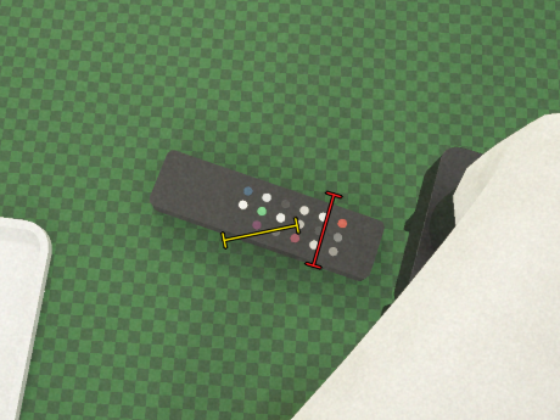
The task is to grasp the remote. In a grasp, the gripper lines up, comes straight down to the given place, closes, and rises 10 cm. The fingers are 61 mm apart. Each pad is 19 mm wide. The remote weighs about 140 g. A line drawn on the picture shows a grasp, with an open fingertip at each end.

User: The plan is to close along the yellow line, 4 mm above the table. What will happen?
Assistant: A finger hits the remote on the way in.
